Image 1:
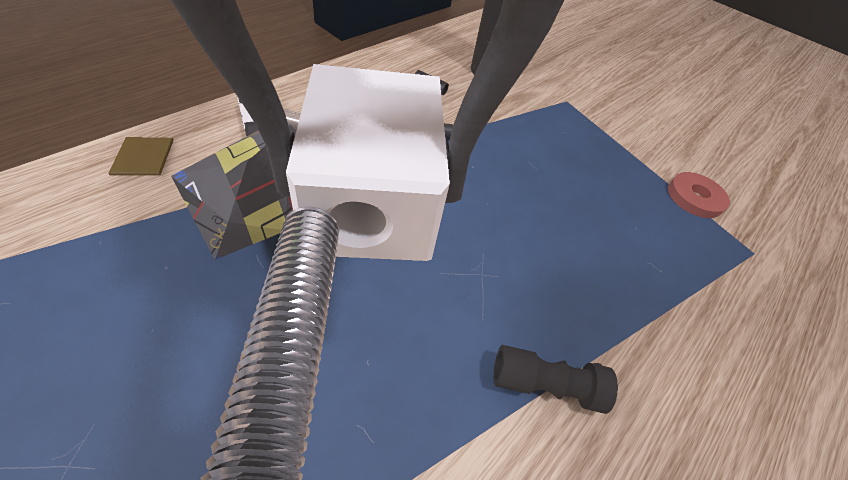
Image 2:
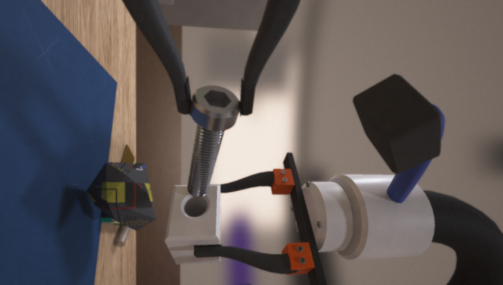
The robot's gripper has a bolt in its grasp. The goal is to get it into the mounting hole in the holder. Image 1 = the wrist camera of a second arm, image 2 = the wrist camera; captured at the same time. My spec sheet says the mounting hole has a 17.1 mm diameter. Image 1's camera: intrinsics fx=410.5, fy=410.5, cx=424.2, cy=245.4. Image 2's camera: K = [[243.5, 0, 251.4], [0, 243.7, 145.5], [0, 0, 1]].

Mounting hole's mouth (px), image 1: x=357, y=226
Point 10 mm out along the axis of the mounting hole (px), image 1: x=354, y=253
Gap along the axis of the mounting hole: 2 mm
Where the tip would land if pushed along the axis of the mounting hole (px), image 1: x=313, y=222
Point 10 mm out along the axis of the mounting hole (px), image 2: x=194, y=198
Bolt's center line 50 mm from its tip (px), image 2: x=207, y=146
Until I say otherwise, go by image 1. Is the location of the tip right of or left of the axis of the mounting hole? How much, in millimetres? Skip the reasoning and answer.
Left, 13 mm
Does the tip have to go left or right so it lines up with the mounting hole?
Right
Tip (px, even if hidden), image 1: x=312, y=227
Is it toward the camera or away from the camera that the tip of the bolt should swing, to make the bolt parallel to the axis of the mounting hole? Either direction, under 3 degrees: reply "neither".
Toward
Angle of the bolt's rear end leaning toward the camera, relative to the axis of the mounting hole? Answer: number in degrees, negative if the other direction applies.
11
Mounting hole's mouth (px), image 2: x=195, y=204
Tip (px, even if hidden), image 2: x=197, y=188
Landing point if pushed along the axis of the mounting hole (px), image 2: x=197, y=189
